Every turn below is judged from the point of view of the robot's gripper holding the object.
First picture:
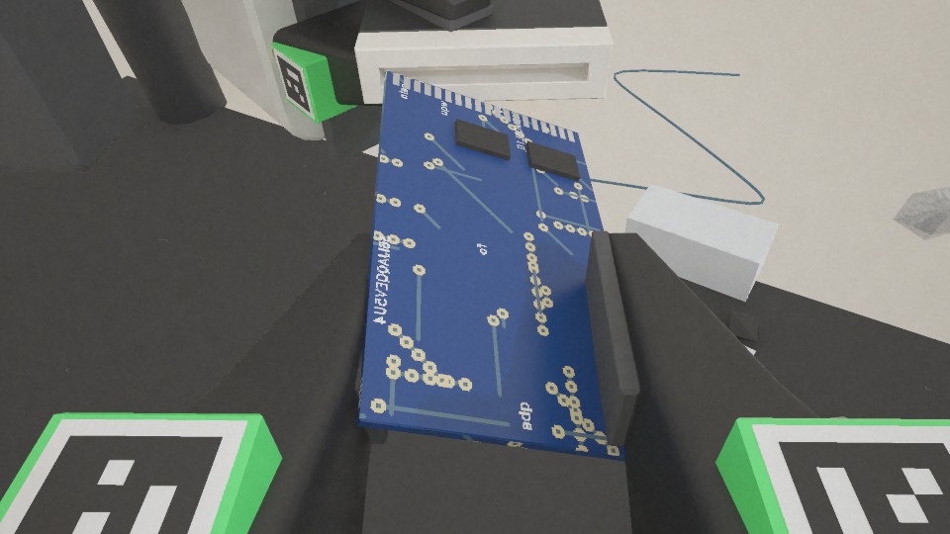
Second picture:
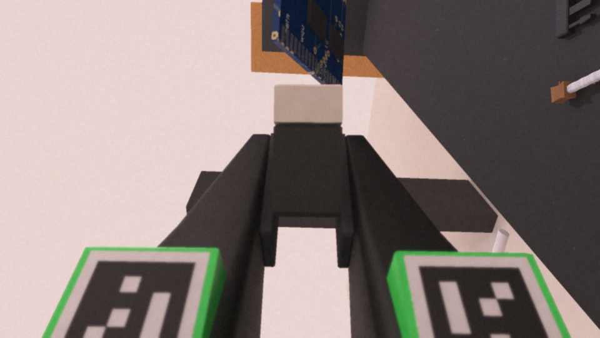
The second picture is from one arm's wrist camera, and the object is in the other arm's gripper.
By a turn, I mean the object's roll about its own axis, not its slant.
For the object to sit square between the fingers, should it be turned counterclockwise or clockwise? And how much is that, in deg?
Counterclockwise, 24 degrees
